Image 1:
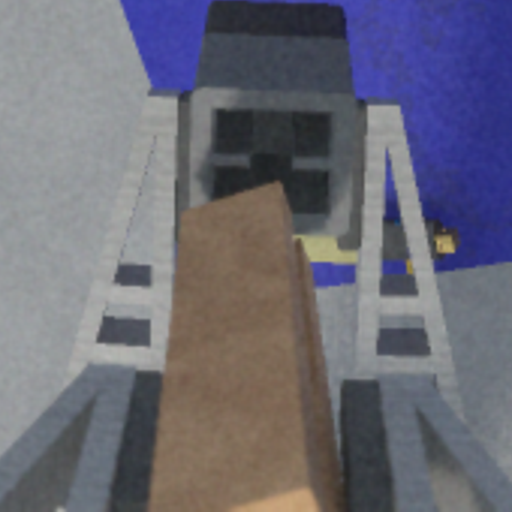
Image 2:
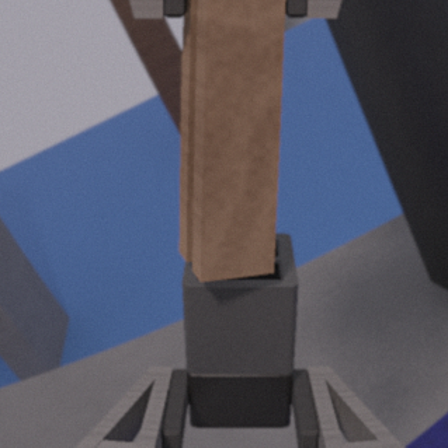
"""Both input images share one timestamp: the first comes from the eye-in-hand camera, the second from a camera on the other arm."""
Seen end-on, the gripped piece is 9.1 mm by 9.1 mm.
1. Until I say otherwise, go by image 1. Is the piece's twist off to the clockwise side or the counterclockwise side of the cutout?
counterclockwise

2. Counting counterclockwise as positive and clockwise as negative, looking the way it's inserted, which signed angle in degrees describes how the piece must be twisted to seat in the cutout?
-21°

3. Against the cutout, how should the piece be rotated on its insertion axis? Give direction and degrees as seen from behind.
Clockwise 21°

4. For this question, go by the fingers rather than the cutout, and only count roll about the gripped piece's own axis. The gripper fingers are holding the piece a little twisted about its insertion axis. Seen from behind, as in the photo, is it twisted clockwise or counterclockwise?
Counterclockwise

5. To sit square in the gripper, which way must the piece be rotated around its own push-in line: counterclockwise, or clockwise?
It must be rotated clockwise, by 21 degrees.

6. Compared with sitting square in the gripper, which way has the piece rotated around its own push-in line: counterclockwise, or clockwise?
It has rotated counterclockwise, by 21 degrees.

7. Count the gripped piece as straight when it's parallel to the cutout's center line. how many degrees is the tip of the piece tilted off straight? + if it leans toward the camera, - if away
-6°

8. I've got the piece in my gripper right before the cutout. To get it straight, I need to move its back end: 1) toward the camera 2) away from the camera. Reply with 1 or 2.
2

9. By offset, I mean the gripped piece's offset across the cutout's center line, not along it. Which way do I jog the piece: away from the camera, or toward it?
toward

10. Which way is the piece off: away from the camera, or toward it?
away

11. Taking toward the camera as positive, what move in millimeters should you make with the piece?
6.3 mm

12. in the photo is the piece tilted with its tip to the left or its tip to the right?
left

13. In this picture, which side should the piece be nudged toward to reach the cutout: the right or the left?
It should be nudged toward the right.

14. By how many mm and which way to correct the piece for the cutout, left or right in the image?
1.8 mm right
